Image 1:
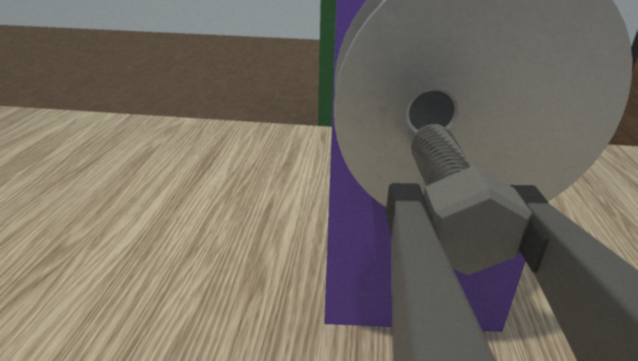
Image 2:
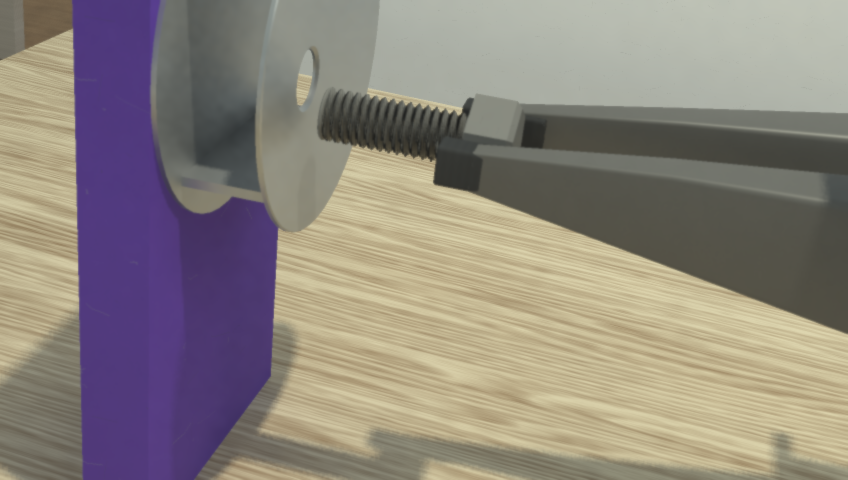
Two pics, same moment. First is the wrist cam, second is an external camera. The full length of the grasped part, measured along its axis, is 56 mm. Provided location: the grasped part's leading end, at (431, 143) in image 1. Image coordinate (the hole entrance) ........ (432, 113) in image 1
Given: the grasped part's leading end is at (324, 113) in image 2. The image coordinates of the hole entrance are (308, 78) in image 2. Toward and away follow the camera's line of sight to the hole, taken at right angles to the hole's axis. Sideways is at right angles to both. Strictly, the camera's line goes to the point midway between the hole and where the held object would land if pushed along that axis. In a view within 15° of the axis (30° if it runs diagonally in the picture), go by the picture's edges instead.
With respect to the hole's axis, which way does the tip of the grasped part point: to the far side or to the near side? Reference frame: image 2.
Near side
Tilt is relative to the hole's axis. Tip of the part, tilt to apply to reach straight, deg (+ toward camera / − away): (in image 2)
-3°
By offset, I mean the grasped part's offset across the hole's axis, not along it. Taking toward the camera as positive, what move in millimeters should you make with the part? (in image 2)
3.5 mm
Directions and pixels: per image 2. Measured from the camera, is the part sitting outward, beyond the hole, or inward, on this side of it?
Outward
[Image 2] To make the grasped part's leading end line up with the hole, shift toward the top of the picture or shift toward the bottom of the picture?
Up
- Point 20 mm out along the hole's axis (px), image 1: (443, 135)
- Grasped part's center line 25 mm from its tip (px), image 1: (448, 177)
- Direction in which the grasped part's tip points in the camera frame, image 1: [0.00, -0.51, 0.86]
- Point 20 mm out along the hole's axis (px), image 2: (374, 91)
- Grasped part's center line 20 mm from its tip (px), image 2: (391, 126)
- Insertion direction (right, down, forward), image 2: [-0.96, -0.20, 0.20]
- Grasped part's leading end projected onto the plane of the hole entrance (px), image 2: (306, 109)
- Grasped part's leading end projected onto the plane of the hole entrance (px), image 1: (428, 136)
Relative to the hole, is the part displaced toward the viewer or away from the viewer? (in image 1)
Away from the viewer
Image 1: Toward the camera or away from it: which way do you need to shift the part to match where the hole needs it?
Toward
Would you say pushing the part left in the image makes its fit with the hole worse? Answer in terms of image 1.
Yes
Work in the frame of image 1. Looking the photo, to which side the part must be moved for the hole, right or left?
Right
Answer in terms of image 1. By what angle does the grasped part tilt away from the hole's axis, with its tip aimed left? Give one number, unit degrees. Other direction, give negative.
1
